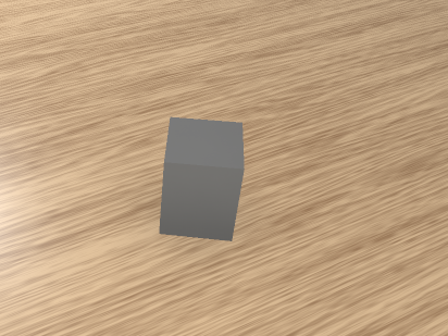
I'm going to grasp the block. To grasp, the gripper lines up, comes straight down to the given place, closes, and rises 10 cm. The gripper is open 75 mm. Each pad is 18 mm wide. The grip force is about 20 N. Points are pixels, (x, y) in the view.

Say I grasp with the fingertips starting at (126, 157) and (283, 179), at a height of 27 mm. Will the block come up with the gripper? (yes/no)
yes
